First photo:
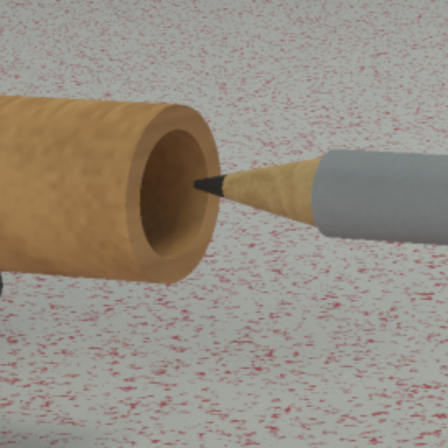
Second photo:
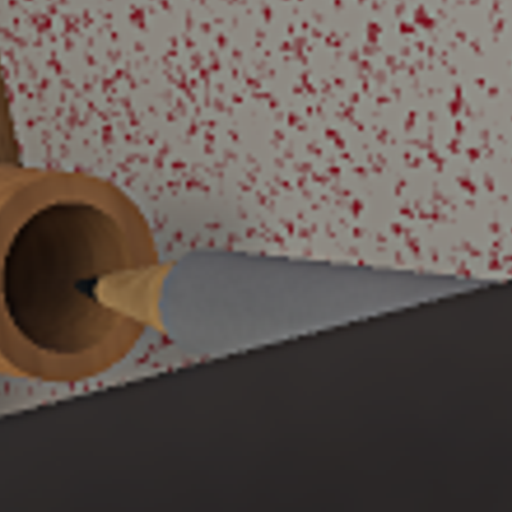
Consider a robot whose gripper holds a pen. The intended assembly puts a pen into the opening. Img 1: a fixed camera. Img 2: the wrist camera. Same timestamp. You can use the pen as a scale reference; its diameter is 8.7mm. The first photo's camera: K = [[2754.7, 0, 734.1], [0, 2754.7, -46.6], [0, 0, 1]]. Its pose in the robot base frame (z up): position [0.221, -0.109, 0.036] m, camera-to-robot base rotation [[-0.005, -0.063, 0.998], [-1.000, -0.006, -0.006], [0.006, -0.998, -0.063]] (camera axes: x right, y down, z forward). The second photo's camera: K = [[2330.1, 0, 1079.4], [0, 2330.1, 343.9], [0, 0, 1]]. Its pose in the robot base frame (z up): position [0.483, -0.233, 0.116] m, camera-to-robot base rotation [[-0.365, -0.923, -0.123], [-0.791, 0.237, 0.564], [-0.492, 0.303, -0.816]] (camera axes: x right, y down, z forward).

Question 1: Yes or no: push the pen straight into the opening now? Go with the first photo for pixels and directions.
Yes. It's lined up and straight, so push it straight in.

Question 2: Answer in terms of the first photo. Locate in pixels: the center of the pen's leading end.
[195, 184]

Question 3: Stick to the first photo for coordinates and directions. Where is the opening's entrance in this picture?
[174, 194]

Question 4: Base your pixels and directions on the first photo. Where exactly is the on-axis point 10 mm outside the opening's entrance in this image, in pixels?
[262, 199]

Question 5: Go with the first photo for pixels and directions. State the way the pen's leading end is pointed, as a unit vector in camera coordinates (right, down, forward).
[-0.94, -0.03, 0.34]

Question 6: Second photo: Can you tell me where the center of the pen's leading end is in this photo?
[78, 285]

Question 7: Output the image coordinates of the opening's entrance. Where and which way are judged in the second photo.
[70, 277]

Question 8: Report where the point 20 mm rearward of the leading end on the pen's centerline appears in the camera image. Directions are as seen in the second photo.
[243, 306]

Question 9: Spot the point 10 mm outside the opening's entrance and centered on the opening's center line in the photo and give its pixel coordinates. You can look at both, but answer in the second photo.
[149, 287]

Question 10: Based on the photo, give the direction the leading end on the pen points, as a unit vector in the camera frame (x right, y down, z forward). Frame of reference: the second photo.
[-0.87, -0.10, 0.49]

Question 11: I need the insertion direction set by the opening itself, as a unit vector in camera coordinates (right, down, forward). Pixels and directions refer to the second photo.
[-0.87, -0.10, 0.49]

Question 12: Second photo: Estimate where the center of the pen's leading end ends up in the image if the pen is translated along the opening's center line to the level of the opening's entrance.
[59, 283]

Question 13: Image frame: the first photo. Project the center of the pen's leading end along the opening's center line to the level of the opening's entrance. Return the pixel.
[173, 182]

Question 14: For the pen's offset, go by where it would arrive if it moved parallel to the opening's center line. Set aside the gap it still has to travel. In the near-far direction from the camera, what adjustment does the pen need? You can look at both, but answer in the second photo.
Move it farther from the camera.

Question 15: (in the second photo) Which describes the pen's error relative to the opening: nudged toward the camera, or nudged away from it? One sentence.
It's nudged toward the camera.
